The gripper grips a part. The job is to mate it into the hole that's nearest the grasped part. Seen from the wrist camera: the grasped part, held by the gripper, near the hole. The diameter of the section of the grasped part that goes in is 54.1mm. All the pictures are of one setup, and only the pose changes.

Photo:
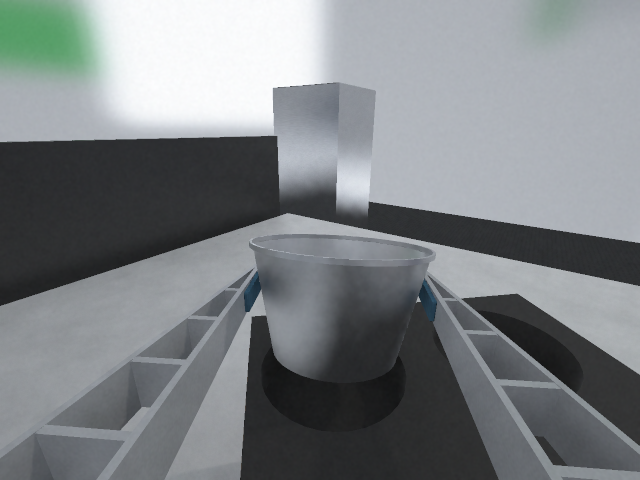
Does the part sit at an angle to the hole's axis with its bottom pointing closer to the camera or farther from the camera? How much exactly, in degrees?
Closer, 14 deg
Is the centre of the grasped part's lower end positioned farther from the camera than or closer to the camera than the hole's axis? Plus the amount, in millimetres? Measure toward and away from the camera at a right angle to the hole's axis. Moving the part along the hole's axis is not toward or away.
Farther, 2.1 mm
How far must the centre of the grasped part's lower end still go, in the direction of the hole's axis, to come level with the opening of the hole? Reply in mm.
7.9 mm

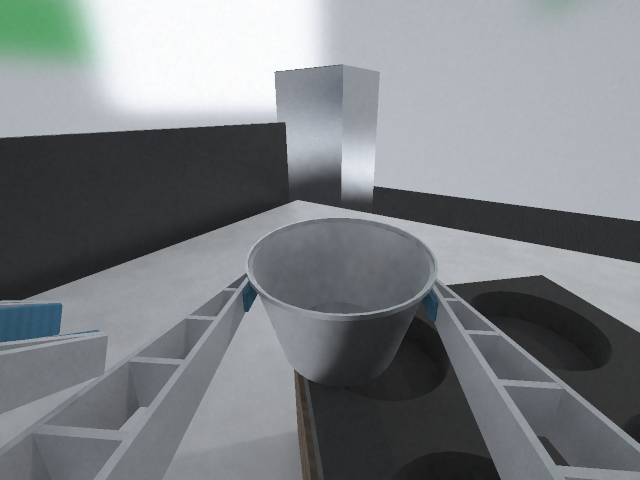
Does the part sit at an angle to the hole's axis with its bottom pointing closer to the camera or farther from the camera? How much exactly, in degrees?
Farther, 4 deg
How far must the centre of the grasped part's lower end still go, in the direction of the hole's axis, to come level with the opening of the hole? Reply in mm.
3.9 mm

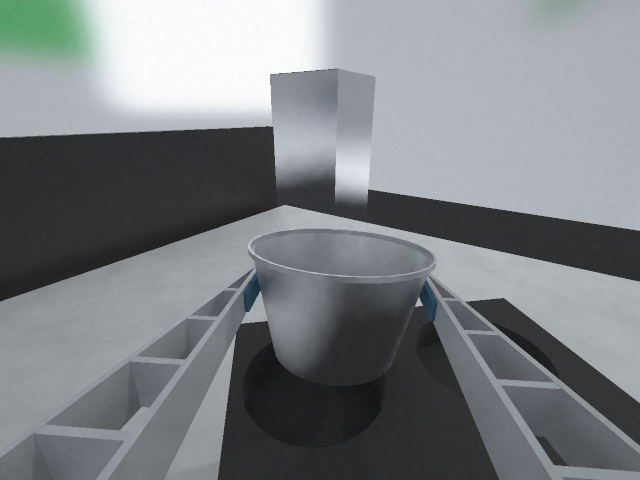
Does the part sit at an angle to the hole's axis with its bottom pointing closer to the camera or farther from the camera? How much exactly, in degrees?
Closer, 10 deg
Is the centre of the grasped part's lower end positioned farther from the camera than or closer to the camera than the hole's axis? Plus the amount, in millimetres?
Farther, 6.7 mm
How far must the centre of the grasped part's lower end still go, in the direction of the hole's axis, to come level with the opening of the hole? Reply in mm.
12.3 mm

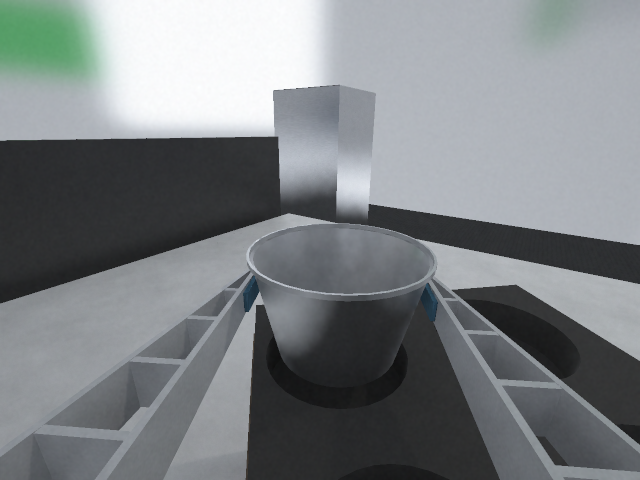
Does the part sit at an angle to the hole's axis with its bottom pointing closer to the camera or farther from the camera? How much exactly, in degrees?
0 deg
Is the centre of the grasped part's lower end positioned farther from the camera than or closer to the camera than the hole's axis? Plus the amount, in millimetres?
Farther, 3.7 mm
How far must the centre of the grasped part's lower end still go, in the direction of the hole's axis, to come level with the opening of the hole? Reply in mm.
1.1 mm

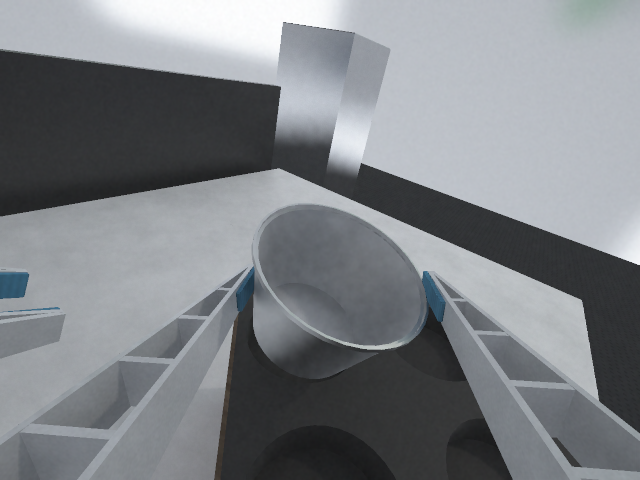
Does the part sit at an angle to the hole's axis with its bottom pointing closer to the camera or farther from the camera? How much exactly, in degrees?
Farther, 9 deg
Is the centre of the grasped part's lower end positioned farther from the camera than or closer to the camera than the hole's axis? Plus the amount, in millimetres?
Closer, 16.5 mm
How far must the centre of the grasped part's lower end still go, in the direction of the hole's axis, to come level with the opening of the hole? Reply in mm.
23.3 mm

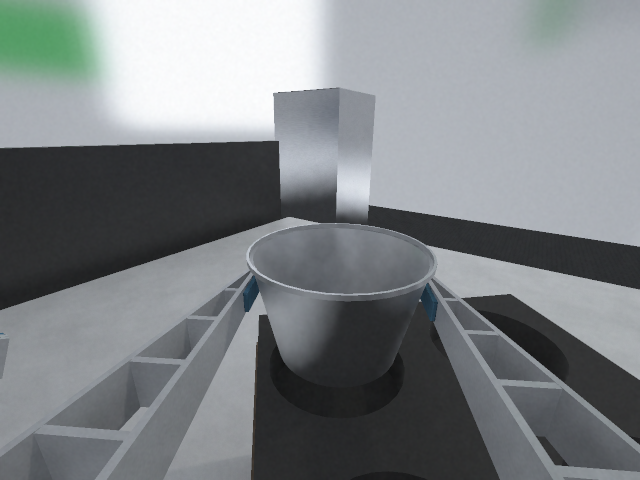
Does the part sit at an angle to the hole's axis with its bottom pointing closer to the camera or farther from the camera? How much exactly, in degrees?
0 deg
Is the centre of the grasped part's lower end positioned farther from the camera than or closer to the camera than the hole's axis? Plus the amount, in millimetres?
0.0 mm
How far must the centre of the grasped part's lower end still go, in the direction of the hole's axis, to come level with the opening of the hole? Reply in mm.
10.1 mm
